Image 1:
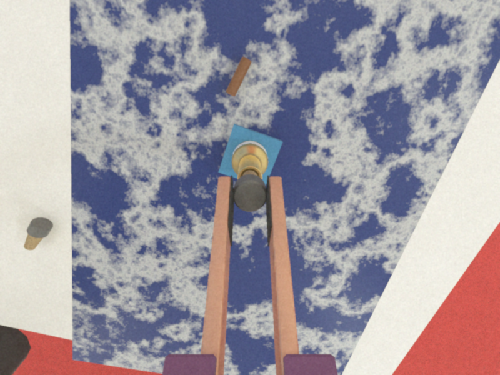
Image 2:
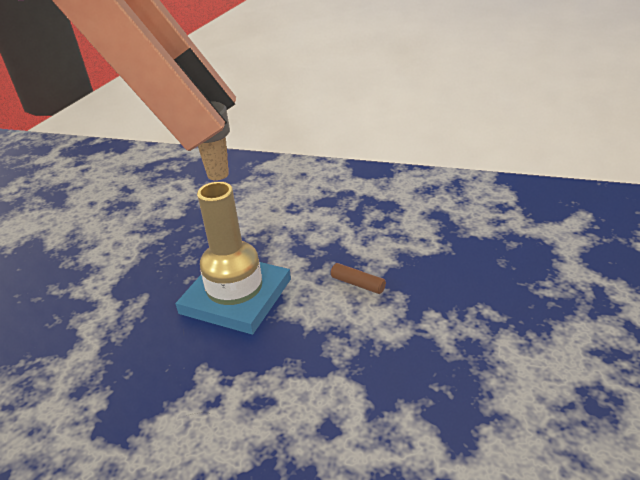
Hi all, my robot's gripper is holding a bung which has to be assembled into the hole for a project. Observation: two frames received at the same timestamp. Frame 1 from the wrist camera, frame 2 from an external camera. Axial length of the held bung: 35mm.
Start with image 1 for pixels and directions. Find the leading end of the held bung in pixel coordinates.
x=249, y=177
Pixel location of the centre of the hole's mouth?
x=249, y=178
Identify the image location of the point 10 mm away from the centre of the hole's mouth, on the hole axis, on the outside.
x=249, y=182
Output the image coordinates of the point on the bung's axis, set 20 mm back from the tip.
x=249, y=187
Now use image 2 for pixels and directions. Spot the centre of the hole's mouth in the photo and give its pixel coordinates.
x=214, y=190
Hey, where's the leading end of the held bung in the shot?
x=218, y=174
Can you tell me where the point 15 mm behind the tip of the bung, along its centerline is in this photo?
x=212, y=148
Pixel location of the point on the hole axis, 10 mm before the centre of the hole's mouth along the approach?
x=211, y=173
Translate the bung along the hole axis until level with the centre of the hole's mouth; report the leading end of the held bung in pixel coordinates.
x=221, y=190
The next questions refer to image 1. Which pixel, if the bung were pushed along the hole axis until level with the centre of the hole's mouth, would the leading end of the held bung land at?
x=249, y=173
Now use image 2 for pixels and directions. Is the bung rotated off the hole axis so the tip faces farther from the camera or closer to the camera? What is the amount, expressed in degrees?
0 degrees
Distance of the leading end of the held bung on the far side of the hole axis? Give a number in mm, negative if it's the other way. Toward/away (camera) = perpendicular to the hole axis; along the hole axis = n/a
-1.1
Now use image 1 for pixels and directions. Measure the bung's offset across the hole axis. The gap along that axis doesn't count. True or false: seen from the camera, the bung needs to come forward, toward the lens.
False
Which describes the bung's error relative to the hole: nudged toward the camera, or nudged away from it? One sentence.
It's nudged toward the camera.
